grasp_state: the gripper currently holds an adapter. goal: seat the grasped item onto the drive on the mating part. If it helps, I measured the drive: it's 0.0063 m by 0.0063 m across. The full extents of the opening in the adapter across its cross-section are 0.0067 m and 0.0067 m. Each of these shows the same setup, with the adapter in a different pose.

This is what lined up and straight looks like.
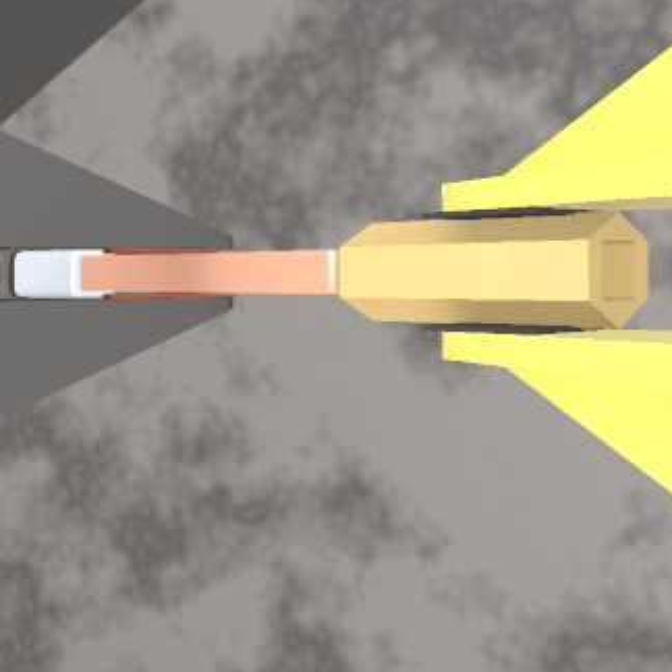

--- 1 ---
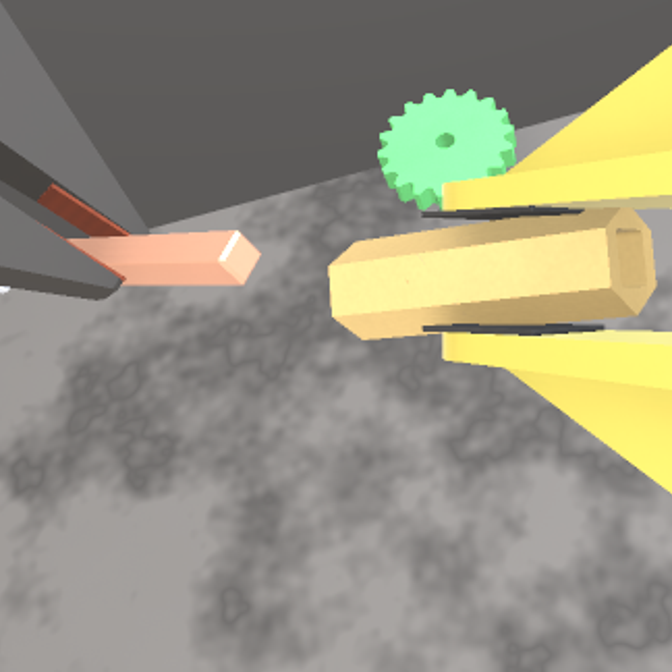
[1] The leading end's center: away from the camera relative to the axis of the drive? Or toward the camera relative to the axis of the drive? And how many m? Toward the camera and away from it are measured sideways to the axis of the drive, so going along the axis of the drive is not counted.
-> toward, 0.0046 m
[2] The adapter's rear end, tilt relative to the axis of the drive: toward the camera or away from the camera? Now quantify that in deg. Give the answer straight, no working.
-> away, 3.4°

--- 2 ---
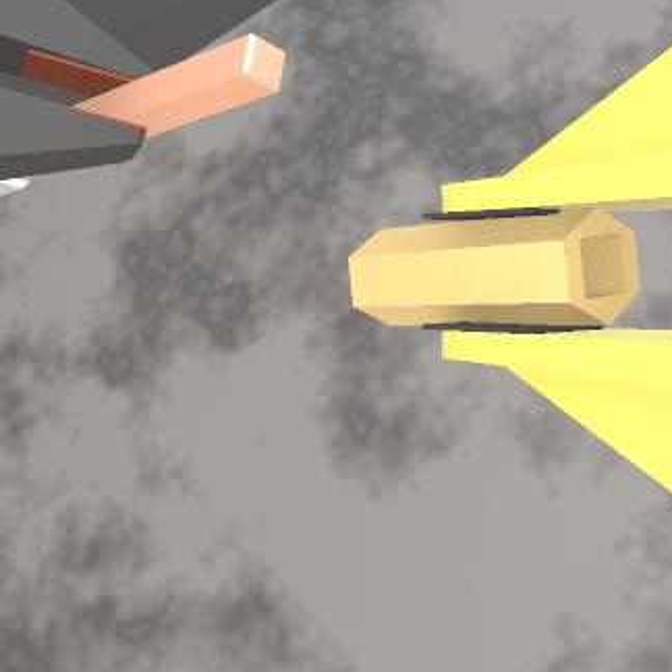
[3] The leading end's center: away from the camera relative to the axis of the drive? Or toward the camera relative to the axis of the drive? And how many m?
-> away, 0.0062 m
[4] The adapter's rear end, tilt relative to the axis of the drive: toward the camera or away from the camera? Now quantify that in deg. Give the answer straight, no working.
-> toward, 10.5°
